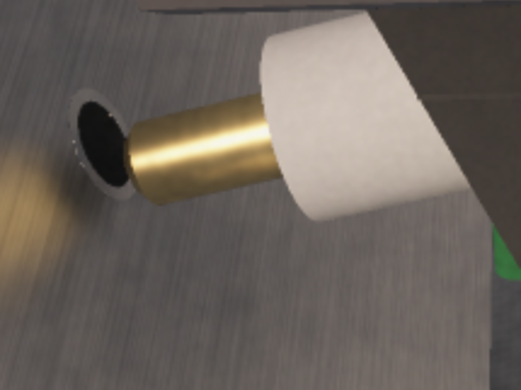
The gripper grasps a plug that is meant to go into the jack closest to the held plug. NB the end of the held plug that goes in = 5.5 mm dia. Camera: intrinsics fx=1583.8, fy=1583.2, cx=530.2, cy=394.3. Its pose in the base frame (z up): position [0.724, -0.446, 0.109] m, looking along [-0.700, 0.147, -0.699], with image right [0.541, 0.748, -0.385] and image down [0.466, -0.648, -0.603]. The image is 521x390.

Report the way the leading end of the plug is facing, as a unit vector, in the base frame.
[-0.57, -0.81, 0.13]
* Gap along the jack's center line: 2 mm
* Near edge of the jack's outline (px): [83, 151]

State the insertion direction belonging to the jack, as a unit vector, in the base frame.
[-0.58, -0.81, 0.00]
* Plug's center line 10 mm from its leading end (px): [283, 132]
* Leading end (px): [137, 166]
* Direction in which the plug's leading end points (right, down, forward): [-0.96, 0.19, 0.19]
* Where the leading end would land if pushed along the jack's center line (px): [112, 175]

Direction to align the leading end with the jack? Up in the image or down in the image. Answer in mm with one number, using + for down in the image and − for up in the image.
-2

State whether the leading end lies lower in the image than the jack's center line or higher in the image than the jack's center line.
Lower

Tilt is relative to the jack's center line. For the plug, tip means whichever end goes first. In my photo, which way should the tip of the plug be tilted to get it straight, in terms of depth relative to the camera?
Away from the camera

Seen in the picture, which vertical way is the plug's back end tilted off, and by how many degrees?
Down, 6°

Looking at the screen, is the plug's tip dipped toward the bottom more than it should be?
No
